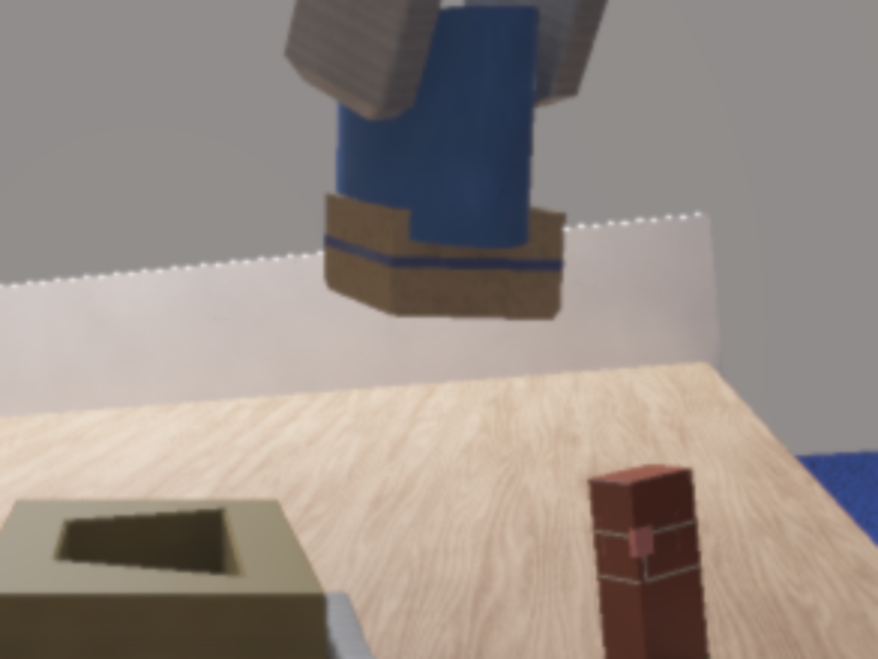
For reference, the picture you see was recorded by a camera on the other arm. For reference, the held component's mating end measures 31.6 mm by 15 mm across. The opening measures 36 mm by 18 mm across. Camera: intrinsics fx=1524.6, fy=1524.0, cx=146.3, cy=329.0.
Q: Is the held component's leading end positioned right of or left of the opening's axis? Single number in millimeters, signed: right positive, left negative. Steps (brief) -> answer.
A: Leading end at (422, 300), opening at (146, 538)
Gap along the axis ≈ 25.4 mm
Pushed straight in, it lands at (419, 539)
Its miss has a component of 272.9 px right
Scale that way ≈ 9.46 px/mm
Offset = 272.9 / 9.46 = 28.8 mm
=> +28.8
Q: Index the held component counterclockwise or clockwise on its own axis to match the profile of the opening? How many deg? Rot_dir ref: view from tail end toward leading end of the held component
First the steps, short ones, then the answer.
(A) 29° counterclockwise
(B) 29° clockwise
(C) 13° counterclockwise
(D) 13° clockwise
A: Across its leading end, its midline runs from (358, 302) to (485, 298)
Matched to the opening, that would run from (354, 300) to (490, 300)
So it's rolled about 13° counterclockwise
=> D
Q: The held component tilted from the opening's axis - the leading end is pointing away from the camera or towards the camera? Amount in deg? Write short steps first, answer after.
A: If it were straight, the held component would be seen about 88° from end-on
It's seen about 81° from end-on
Its tail end leans 88 - 81 = 7° towards the camera, so its leading end points away from the camera
=> Away, 7°
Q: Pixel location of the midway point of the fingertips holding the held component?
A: (428, 93)
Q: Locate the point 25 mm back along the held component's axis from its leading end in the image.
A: (430, 58)
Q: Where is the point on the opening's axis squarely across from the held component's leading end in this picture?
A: (146, 300)
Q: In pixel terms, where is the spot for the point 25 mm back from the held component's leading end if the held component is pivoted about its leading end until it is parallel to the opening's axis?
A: (424, 60)
